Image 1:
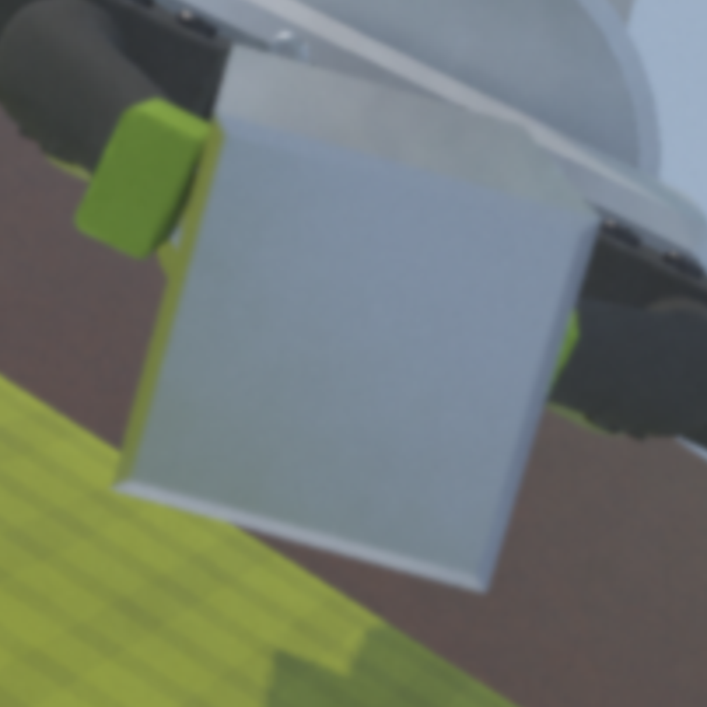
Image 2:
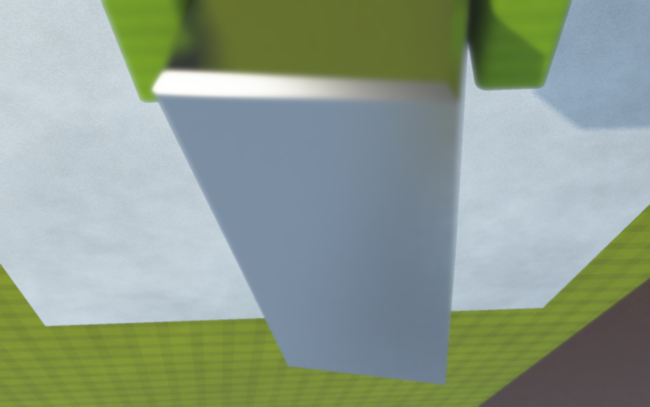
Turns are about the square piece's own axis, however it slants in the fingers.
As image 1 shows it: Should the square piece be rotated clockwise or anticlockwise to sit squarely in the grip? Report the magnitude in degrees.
Clockwise, 10°
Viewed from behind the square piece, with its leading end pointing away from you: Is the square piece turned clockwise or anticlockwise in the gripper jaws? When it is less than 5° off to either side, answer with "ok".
Clockwise
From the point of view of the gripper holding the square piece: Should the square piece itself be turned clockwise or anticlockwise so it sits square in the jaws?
Anticlockwise
